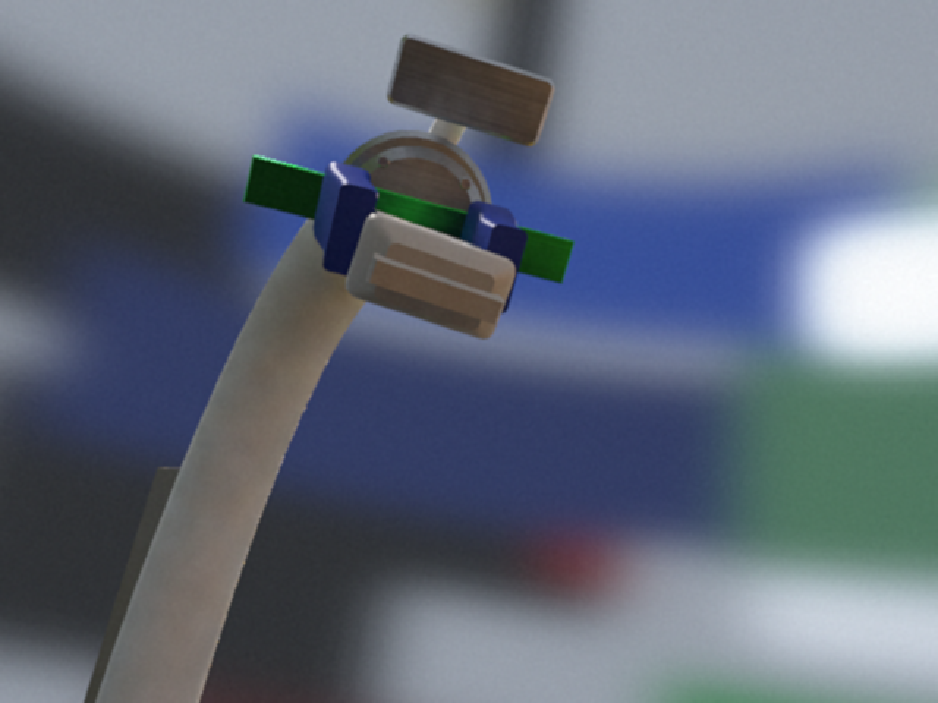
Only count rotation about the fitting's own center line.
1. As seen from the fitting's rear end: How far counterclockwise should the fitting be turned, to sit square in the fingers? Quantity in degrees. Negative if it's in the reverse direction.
-5
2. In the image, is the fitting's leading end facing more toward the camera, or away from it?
Toward
